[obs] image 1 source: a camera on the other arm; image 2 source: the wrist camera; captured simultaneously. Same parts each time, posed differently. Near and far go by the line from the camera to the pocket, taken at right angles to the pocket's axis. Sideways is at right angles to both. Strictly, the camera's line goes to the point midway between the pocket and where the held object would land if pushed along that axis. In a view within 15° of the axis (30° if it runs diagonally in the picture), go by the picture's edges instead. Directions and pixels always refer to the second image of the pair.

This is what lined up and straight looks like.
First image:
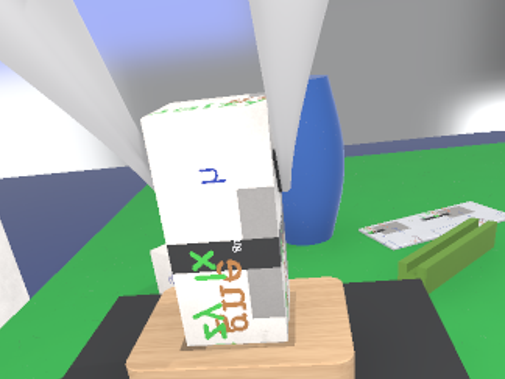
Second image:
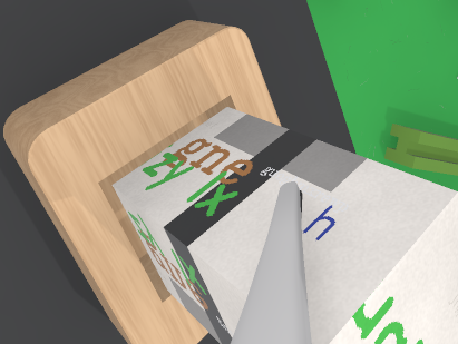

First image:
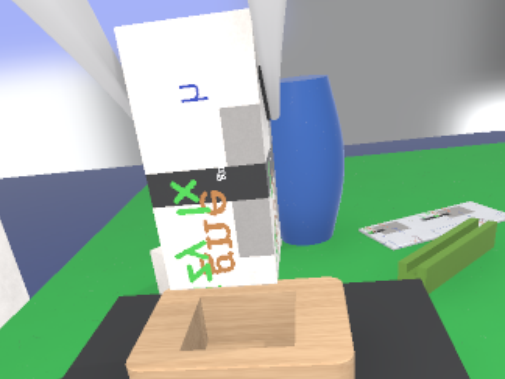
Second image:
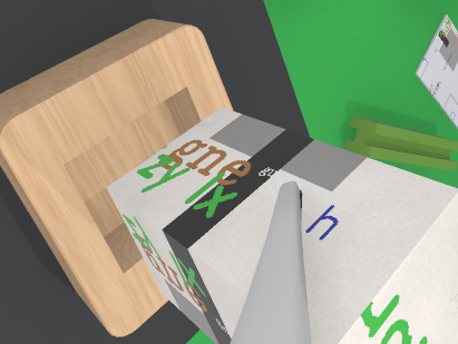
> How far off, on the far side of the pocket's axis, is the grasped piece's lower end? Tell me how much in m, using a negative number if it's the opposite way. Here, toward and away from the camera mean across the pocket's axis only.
-0.0018

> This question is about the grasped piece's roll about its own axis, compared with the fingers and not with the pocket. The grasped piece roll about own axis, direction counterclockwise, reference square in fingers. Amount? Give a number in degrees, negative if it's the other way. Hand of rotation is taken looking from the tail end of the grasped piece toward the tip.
0

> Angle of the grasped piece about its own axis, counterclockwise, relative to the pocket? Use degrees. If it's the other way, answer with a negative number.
0

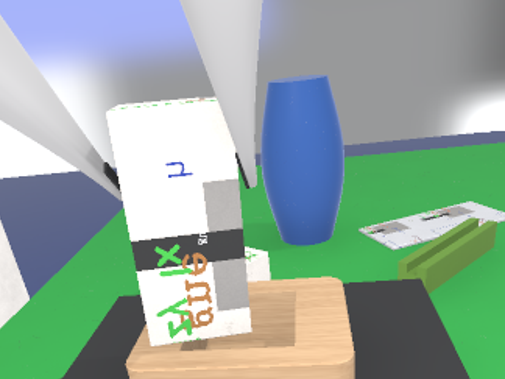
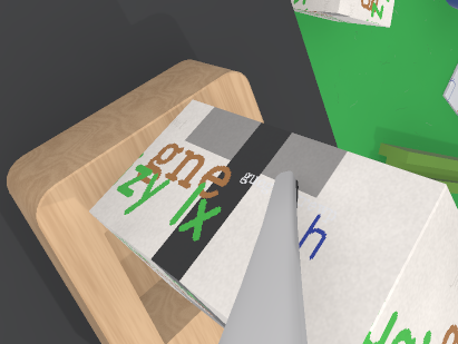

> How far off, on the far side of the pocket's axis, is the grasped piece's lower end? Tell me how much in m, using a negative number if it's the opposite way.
-0.0170

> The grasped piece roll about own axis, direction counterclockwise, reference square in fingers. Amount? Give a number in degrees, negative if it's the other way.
14

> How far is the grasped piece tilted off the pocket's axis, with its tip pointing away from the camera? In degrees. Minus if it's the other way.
-3

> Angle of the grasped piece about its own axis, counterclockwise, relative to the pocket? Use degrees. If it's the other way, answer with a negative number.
14

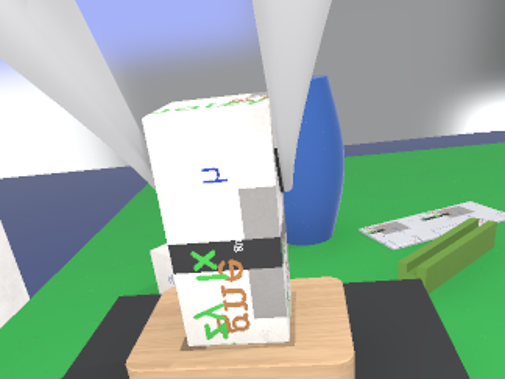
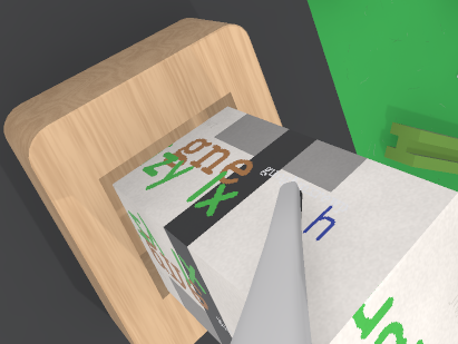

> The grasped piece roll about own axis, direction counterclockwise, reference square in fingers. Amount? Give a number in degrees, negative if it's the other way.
0

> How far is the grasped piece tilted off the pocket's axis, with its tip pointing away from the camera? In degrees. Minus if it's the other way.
0

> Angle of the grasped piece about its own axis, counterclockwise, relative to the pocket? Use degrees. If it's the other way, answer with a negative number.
0
